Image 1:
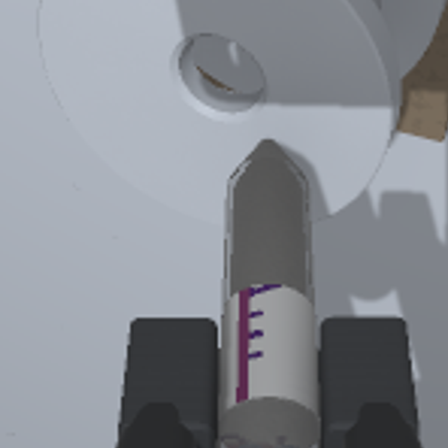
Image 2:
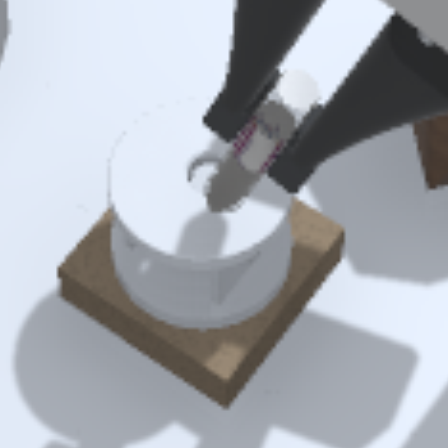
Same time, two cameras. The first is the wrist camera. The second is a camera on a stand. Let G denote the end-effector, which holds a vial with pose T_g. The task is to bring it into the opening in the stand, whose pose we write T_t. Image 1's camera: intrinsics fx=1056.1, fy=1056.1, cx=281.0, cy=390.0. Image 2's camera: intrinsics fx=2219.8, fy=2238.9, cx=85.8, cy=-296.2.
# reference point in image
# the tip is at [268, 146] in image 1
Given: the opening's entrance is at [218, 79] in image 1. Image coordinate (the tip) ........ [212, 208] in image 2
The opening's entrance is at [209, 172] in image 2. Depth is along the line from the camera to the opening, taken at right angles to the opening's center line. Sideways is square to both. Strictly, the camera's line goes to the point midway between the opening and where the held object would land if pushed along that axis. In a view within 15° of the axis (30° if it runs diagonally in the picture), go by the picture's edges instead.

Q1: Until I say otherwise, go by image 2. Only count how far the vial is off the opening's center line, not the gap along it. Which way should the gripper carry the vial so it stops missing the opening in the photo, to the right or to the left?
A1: It should carry it to the left.

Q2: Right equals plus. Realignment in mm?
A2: -0.9 mm

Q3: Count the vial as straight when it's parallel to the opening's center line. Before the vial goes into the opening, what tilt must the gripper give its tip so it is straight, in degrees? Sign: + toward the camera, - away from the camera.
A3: +6.5°

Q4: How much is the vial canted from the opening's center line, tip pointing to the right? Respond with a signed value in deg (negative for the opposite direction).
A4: -18.2

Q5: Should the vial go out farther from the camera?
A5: Yes

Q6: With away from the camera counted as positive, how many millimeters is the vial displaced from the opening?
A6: -12.1 mm
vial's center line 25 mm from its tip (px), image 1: [268, 262]
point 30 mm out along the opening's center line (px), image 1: [134, 224]
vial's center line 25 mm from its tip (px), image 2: [241, 168]
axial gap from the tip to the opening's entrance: 0.6 mm
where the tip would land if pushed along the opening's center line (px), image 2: [212, 209]
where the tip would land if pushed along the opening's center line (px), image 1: [269, 144]

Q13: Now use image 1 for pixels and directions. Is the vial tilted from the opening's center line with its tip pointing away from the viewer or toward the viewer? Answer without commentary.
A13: away

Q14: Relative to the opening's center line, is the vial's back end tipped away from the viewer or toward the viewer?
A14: toward

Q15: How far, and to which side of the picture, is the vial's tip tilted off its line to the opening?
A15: 15.1° to the left

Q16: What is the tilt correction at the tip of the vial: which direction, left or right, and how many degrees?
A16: Right, 15.1°
